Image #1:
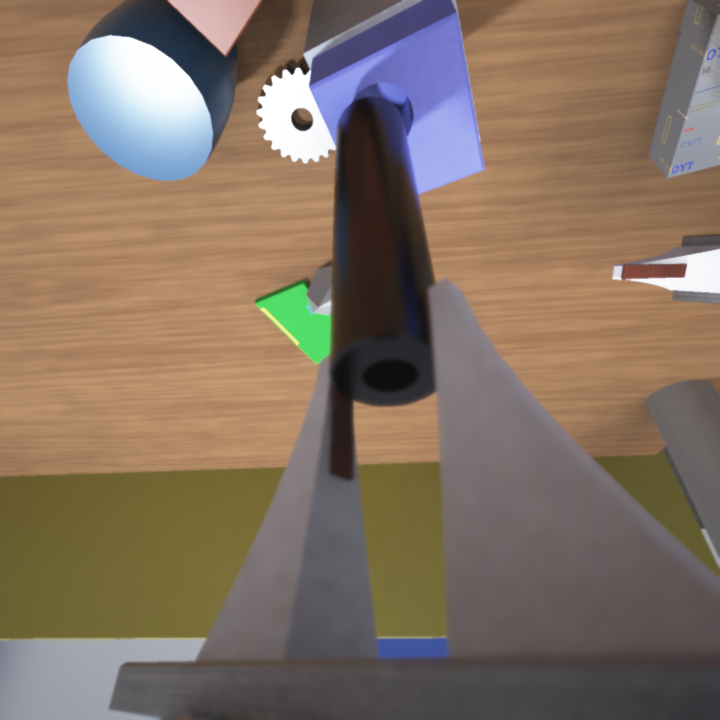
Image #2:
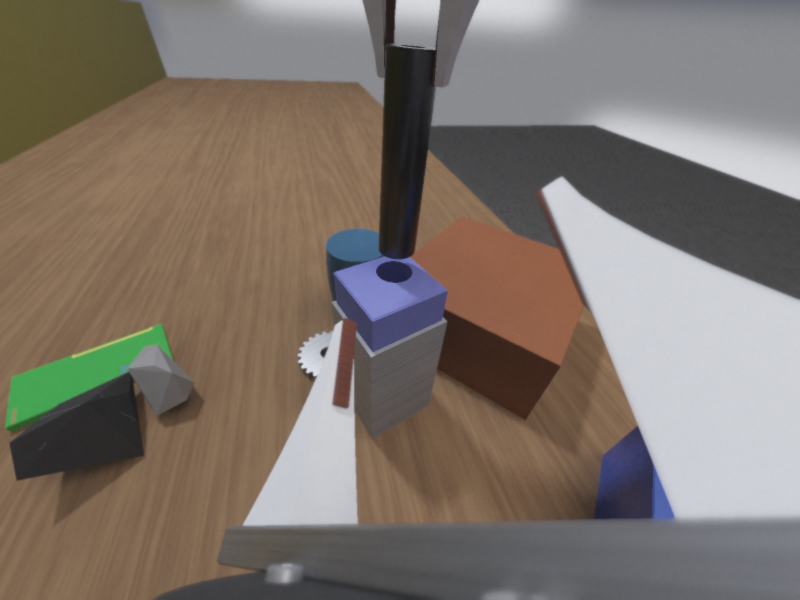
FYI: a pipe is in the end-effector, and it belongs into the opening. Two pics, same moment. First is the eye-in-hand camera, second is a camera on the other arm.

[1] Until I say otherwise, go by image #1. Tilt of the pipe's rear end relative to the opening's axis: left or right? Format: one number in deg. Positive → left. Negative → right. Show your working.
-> Tip at (370, 135)
50 mm back along its center line: (380, 252)
If it were straight, that would be at (377, 256)
The difference has a component of 3.3 px right
At about 5.09 px/mm, that's 3.3 / 5.09 = 0.6 mm
Its rear end leans asin(0.6 / 50) = 1° that way, so its tip points left
Final answer: -1
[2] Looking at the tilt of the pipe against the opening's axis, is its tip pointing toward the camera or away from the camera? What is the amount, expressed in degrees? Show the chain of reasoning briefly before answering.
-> If it were straight, the pipe would be seen about 25° from end-on
It's seen about 24° from end-on
Its rear end leans 25 - 24 = 1° toward the camera, so its tip points away from the camera
Final answer: Away, 1°
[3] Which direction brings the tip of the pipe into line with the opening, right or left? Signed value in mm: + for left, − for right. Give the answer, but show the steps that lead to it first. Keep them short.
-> Tip at (370, 135), opening at (380, 120)
Gap along the axis ≈ 11.8 mm
Pushed straight in, it lands at (369, 115)
Its miss has a component of 10.6 px left
Scale that way ≈ 3.5 px/mm
Offset = 10.6 / 3.5 = 3.0 mm
Final answer: -3.0
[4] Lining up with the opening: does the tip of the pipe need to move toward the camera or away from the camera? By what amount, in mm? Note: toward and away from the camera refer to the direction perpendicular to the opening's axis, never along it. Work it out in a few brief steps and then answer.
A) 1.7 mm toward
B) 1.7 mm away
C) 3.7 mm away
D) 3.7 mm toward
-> Image #1: tip at (370, 135), opening at (380, 120)
Image #2: tip at (396, 248), opening at (394, 271)
Let g be the gap along the axis, d the offset away from image #1's camera, and s the offset to the right in image #1
s ≈ -3.0 mm
In image #1 it looks 3.1 mm out along the axis: 0.4 g + 0.92 d + 0.02 s = 3.1
In image #2 it looks 11.5 mm out along the axis: 0.8 g - 0.18 d - 0.57 s = 11.5
Solving: g = 11.9 mm, d = -1.7 mm
Final answer: B
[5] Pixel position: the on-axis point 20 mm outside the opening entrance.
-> (383, 155)
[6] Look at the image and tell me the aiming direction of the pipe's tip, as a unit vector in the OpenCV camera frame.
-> [-0.01, -0.79, 0.61]
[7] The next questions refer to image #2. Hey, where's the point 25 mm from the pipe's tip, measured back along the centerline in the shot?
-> (400, 201)
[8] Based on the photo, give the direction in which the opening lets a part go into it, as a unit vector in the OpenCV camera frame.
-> [-0.05, 0.75, 0.66]
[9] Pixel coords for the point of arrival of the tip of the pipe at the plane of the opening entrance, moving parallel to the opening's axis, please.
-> (395, 267)
